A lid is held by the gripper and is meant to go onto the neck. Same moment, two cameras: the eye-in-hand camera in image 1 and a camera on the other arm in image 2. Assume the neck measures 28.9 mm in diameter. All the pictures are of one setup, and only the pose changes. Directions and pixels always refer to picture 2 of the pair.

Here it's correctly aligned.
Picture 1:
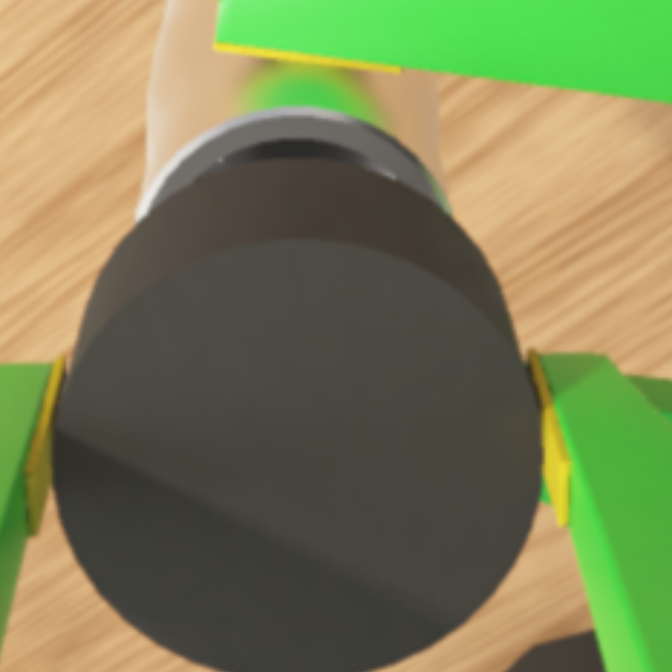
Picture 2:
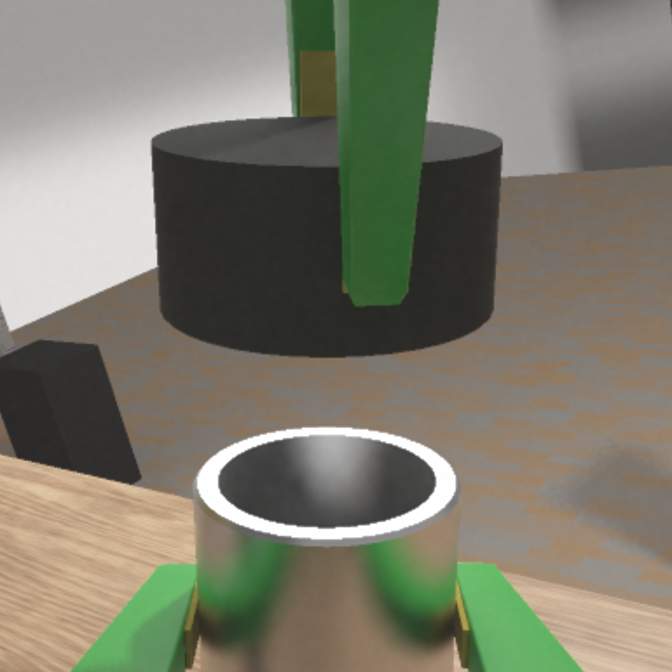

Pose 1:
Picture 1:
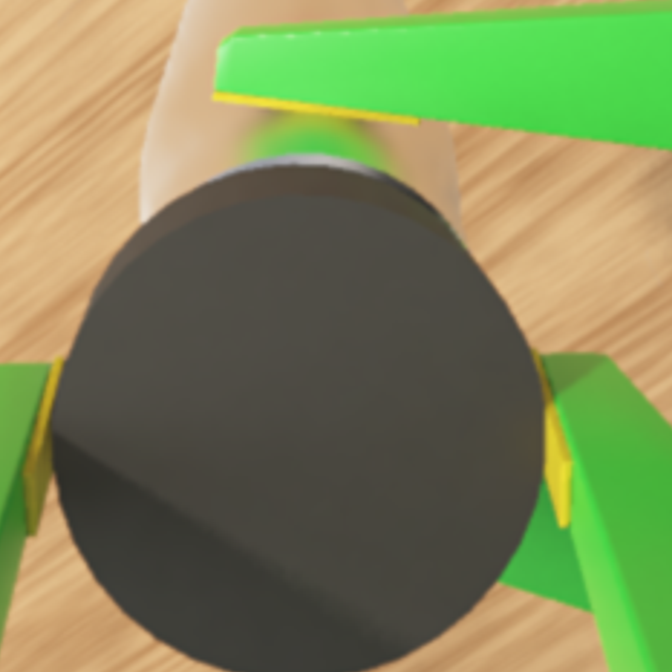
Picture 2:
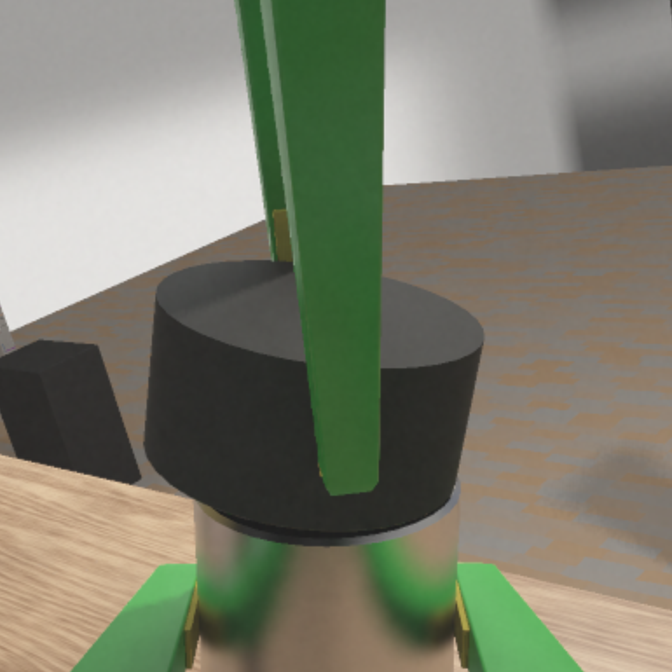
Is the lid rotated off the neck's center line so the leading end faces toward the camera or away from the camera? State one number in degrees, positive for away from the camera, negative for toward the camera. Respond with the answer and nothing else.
1
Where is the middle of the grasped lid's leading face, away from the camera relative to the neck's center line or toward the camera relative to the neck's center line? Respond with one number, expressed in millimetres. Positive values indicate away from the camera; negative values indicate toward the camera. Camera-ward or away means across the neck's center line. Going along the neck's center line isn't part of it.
1
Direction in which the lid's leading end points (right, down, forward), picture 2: [-0.14, 0.92, 0.37]

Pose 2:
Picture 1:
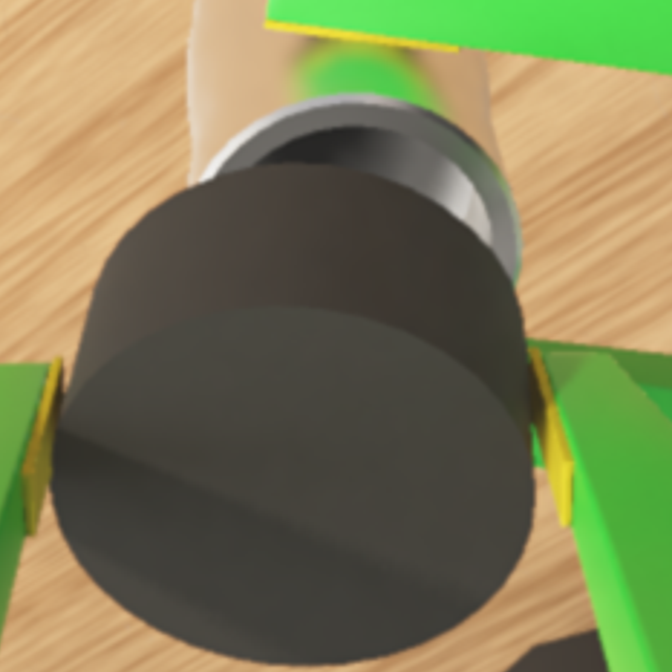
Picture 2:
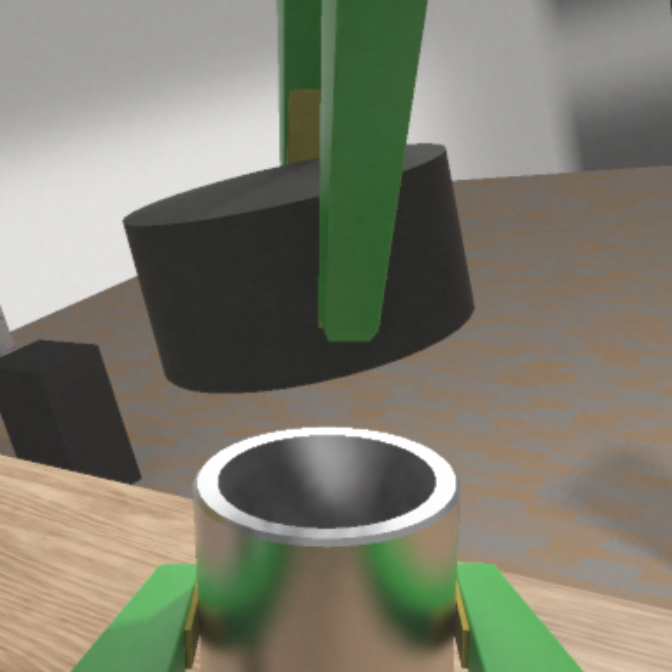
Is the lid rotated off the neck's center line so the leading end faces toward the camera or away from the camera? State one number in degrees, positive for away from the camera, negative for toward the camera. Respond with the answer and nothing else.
-3
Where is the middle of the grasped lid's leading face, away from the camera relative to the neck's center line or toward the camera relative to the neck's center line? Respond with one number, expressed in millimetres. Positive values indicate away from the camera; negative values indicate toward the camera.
4
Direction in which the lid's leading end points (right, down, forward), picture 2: [0.21, 0.93, 0.30]

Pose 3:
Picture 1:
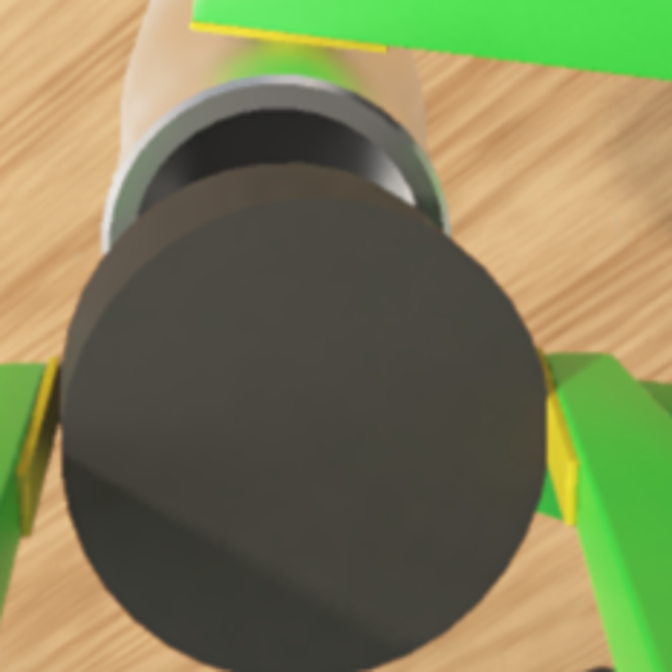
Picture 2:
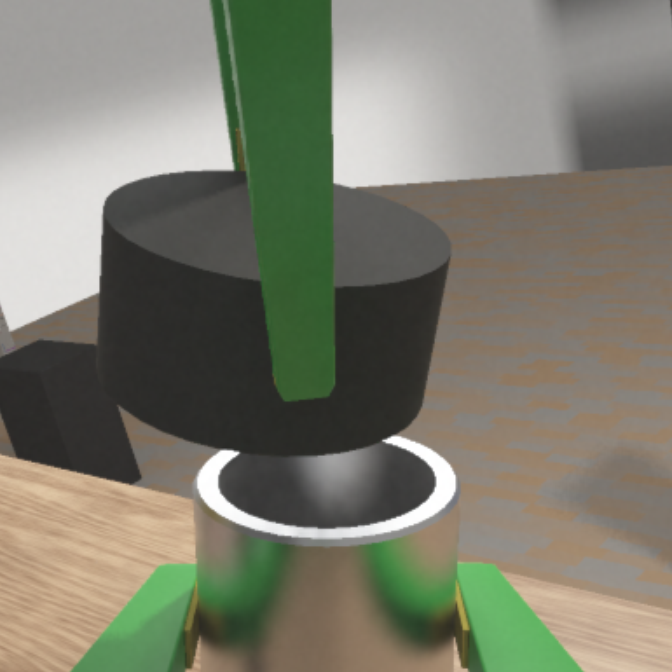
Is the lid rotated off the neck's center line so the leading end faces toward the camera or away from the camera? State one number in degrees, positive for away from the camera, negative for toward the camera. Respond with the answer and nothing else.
6
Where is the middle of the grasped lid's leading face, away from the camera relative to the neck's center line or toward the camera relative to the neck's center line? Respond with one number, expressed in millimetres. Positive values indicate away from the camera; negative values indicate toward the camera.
-1
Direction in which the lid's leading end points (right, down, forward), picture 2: [-0.13, 0.89, 0.44]
